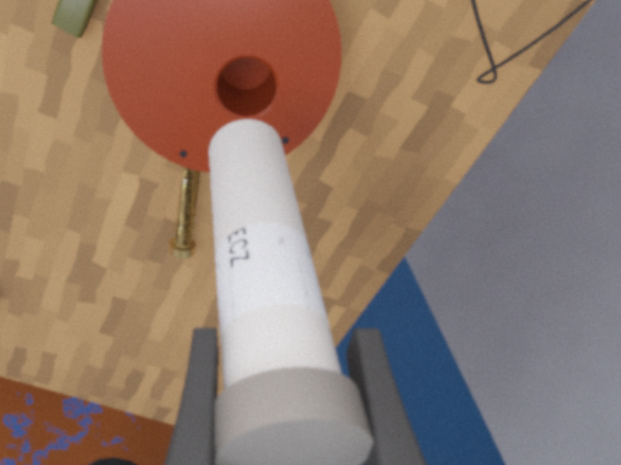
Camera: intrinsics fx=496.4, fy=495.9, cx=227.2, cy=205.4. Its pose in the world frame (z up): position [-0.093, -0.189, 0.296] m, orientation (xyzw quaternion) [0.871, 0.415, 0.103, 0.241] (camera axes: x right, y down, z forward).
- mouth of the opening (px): [246, 88]
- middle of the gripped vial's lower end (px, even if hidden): [245, 149]
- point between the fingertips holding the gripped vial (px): [283, 339]
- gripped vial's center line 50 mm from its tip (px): [260, 247]
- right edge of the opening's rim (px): [276, 87]
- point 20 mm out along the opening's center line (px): [247, 101]
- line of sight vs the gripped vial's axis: 35 degrees
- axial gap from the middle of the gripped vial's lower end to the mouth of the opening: 79 mm
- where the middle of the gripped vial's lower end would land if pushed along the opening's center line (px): [243, 86]

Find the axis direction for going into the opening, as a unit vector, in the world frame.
[0.00, 0.00, -1.00]

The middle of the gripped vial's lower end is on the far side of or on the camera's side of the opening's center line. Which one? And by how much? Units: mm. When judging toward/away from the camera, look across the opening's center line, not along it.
camera's side, 1 mm

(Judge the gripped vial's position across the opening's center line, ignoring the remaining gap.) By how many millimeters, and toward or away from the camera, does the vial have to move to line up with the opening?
1 mm away from the camera.

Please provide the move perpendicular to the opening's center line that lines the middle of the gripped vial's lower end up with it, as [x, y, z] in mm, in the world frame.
[2.0, 0.2, 0.0]

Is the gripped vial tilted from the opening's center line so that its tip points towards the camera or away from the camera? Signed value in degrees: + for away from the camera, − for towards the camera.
-11

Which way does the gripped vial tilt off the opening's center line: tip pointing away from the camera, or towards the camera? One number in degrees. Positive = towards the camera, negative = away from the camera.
+11

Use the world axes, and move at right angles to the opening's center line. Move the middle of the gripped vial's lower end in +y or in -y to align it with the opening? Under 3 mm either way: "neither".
neither

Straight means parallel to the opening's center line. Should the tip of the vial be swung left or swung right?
It should be swung right.
